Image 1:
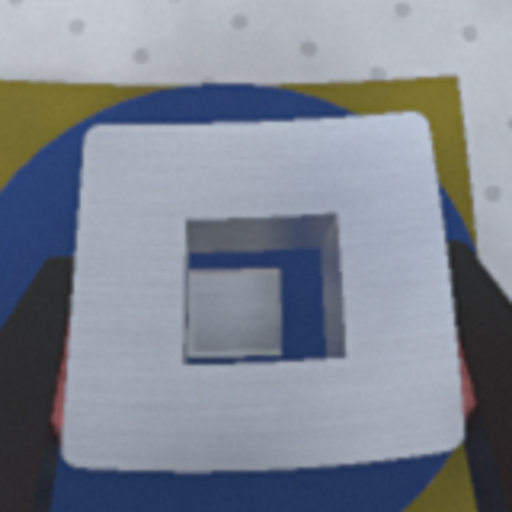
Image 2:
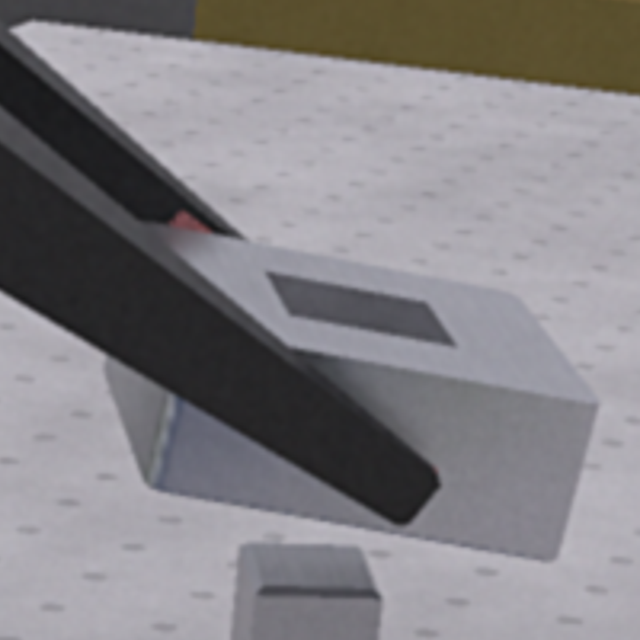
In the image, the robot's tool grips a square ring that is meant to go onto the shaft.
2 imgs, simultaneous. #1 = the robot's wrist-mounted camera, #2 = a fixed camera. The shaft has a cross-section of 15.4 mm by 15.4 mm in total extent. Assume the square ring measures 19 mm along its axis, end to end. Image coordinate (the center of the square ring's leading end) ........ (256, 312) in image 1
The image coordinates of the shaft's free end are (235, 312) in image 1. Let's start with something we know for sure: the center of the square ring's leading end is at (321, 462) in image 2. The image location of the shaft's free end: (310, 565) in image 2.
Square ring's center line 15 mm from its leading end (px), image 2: (351, 342)
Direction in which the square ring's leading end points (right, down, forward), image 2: [-0.22, 0.93, 0.29]
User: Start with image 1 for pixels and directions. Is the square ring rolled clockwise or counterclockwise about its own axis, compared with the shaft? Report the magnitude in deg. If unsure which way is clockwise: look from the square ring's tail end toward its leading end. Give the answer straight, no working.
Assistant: 0°
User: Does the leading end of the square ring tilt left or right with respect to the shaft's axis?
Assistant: Right
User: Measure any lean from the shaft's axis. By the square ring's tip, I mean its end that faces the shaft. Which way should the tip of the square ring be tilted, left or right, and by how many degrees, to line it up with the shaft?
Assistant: Left, 3 degrees
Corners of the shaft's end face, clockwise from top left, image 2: (248, 542), (357, 545), (374, 588), (262, 585)
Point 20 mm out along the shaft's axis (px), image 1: (248, 310)
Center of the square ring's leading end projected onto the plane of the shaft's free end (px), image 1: (246, 313)
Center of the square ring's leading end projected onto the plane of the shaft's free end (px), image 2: (310, 571)
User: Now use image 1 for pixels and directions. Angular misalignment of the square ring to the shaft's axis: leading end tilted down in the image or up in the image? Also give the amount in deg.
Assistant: Down, 9°
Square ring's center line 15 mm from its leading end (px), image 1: (261, 294)
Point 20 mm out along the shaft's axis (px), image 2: (325, 408)
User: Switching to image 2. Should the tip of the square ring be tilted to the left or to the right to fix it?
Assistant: The tip should be tilted to the right.
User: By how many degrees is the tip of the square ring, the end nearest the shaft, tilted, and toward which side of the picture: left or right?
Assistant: 8° to the left
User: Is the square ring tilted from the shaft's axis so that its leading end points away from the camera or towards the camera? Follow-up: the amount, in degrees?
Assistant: Towards, 5°
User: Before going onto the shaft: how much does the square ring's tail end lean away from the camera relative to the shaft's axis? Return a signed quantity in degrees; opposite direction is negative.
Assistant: 5
